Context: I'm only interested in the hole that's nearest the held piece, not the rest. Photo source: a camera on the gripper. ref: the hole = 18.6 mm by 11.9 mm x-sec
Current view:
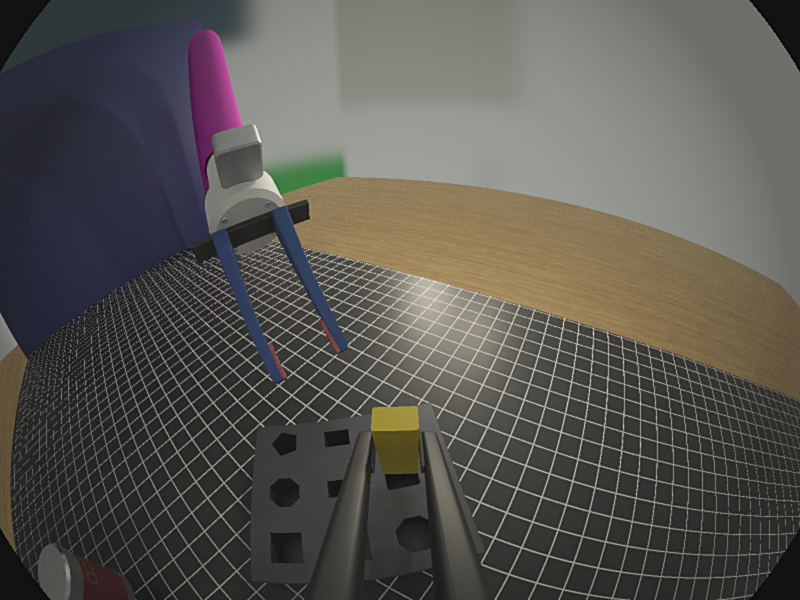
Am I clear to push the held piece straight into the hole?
Not yet. Turn the held piece 12° anticlockwise, as seen from its upper end. Then guide it straight in.
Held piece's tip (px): (400, 463)
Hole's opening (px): (402, 478)
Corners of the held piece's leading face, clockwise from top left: (383, 454), (418, 453), (419, 473), (382, 474)
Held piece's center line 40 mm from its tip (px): (395, 423)
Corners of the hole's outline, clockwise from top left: (383, 472), (415, 465), (420, 483), (387, 490)
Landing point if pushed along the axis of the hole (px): (402, 478)
